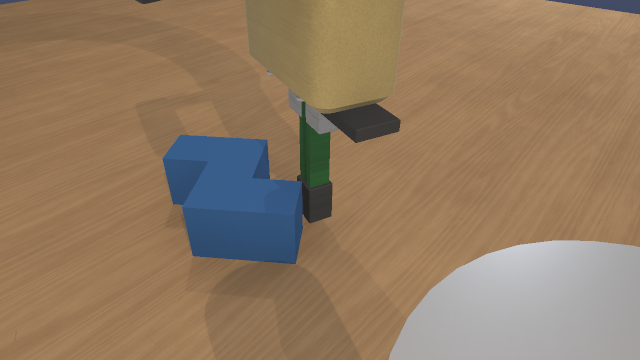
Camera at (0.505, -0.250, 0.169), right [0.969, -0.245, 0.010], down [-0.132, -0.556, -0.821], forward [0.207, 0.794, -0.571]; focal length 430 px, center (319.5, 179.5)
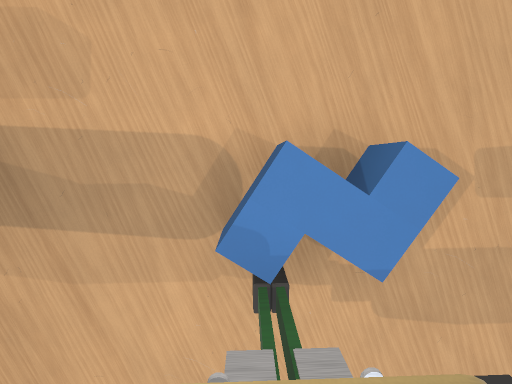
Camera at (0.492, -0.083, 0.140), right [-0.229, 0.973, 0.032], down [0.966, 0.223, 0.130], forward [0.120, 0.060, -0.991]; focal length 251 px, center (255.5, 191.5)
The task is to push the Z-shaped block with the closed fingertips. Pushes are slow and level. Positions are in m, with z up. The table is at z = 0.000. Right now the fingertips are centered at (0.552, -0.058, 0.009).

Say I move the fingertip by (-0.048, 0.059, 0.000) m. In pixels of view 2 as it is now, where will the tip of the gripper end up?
(393, 215)

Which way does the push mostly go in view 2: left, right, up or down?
right

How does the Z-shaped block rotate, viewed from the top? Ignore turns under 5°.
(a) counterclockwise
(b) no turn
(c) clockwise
a

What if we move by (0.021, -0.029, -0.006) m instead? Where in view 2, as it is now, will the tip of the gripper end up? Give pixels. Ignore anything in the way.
(209, 293)

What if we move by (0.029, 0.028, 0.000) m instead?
(302, 332)
